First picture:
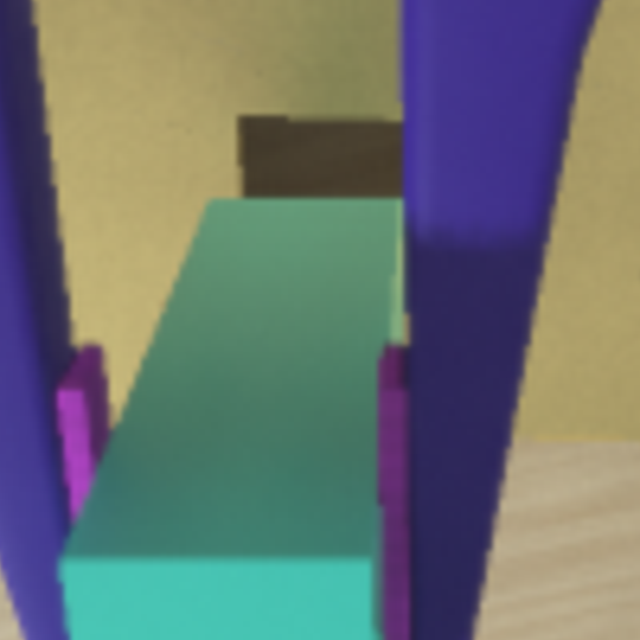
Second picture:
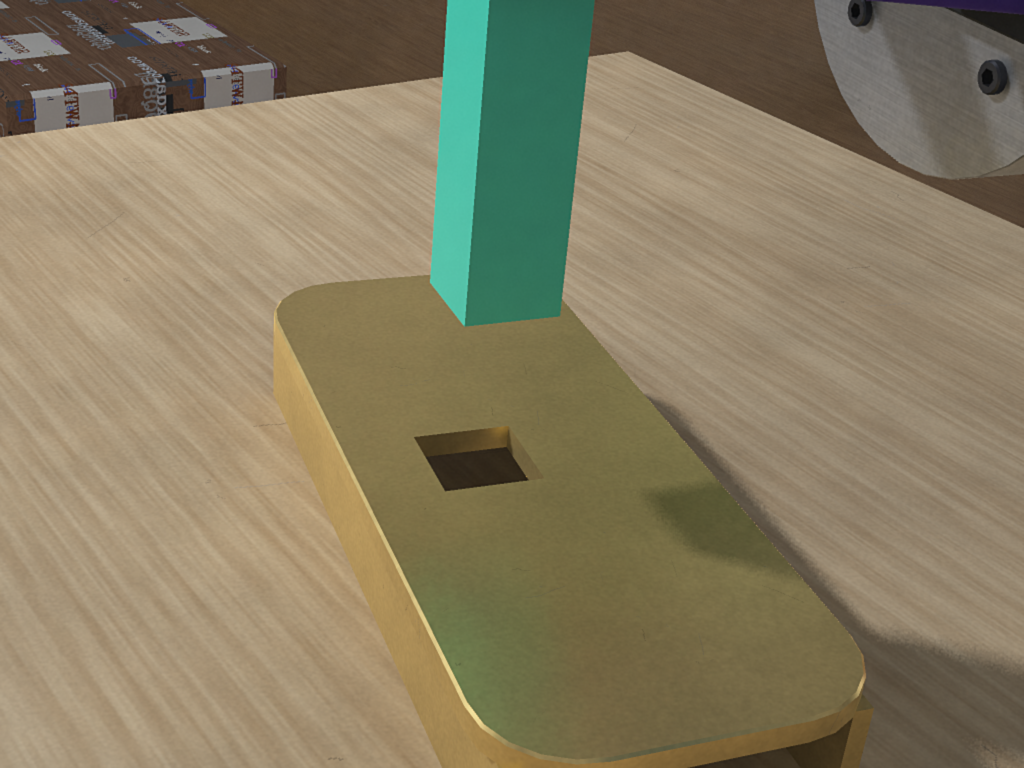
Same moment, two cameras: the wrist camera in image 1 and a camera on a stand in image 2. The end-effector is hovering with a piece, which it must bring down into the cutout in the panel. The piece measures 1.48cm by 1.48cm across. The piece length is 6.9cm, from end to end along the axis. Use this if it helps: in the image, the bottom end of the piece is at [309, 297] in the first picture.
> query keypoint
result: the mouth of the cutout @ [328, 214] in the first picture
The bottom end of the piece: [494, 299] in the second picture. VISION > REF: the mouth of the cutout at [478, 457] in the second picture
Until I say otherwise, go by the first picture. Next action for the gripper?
It's lined up and straight, so slide it straight in.
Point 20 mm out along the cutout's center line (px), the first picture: [315, 276]
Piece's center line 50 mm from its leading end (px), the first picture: [257, 551]
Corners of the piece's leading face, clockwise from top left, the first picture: [209, 198], [401, 198], [404, 391], [223, 391]
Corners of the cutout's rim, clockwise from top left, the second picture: [413, 436], [508, 425], [544, 478], [445, 491]
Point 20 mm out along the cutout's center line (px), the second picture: [487, 343]
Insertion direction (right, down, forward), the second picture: [-0.08, 0.87, 0.48]
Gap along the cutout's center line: 27.4 mm
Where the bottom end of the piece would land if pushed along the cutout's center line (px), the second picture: [480, 457]
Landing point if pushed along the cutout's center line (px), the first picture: [328, 209]

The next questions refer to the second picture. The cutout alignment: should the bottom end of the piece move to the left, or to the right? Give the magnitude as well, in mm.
Left, 0.4 mm
